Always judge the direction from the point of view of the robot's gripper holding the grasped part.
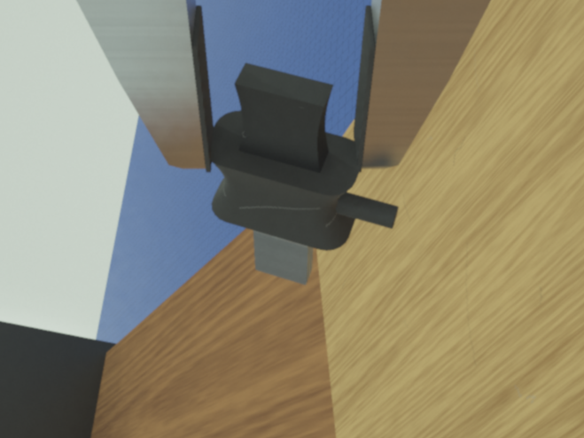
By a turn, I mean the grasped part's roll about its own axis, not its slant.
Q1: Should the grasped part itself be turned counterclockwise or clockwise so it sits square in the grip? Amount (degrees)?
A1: counterclockwise, 19°
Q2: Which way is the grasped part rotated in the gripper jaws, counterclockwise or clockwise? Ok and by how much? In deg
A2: clockwise, 19°
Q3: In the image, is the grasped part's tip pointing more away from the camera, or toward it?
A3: away
